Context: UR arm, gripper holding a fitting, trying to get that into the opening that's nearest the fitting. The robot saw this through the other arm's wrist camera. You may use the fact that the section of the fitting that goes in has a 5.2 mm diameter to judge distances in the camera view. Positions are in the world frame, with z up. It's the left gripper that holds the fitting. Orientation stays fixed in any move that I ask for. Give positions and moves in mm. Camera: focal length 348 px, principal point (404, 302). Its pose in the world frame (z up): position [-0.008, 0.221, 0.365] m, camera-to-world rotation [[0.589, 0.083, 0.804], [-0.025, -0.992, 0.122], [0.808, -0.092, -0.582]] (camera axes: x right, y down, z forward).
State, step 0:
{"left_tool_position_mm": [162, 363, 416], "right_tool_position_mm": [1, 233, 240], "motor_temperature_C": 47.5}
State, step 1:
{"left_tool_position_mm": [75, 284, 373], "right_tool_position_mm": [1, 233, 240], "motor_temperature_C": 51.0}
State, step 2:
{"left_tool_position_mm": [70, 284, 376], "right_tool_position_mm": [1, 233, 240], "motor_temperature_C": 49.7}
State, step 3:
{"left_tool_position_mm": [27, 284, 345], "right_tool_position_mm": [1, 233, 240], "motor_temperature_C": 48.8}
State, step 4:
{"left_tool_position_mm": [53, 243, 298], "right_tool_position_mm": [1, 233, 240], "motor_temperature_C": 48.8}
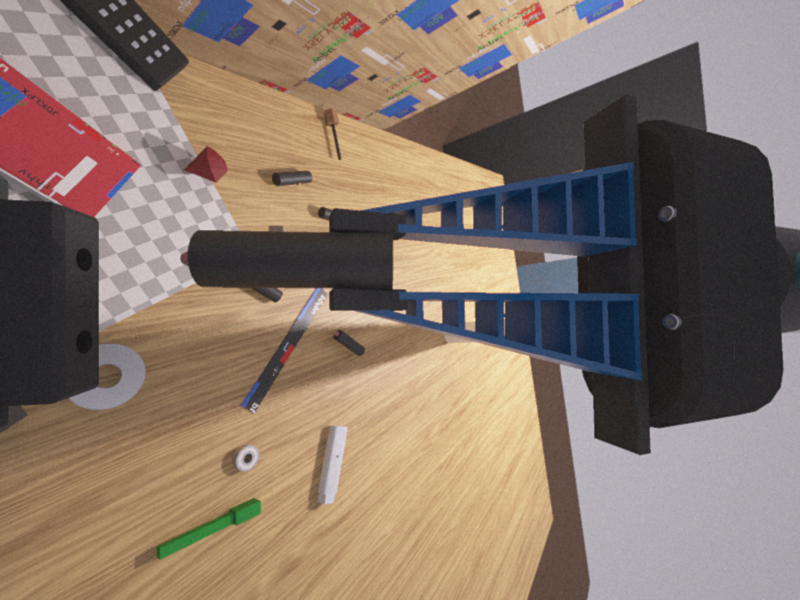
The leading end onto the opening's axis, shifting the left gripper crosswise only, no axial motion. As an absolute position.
[55, 243, 296]
